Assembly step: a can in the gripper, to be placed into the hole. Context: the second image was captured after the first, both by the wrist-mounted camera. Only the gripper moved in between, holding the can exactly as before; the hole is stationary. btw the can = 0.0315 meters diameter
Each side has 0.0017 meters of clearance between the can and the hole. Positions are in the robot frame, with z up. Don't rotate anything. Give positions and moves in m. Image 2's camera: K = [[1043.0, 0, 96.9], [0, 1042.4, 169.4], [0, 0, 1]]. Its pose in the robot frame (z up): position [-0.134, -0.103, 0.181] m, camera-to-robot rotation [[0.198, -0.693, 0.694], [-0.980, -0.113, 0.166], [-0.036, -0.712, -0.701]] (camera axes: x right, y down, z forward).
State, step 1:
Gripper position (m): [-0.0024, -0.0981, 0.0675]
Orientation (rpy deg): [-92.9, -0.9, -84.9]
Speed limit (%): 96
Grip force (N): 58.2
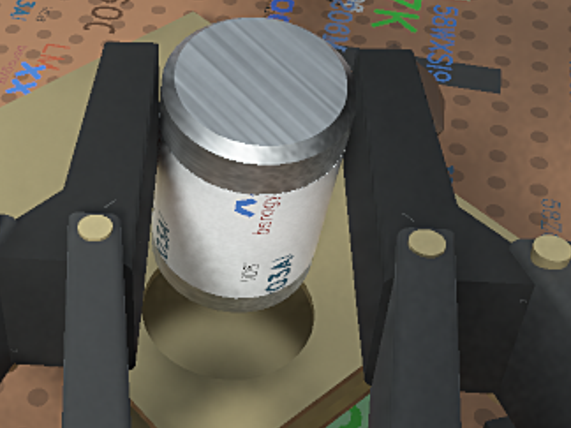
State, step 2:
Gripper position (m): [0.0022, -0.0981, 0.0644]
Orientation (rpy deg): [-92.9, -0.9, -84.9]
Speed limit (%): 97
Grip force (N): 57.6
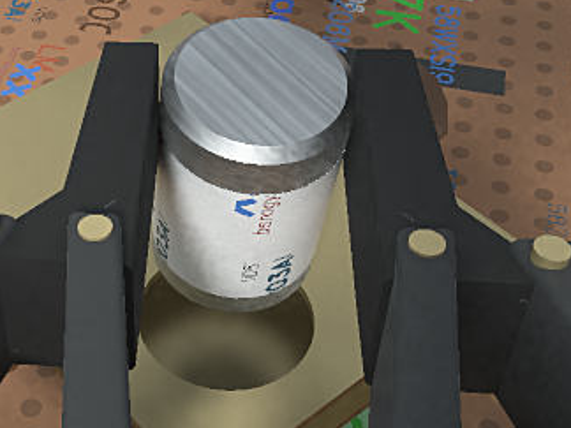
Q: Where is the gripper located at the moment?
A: [0.0022, -0.0981, 0.0644]
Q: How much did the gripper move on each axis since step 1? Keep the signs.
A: [0.0046, 0.0000, -0.0031]
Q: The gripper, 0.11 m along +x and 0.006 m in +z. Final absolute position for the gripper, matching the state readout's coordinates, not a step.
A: [0.1122, -0.0981, 0.0704]
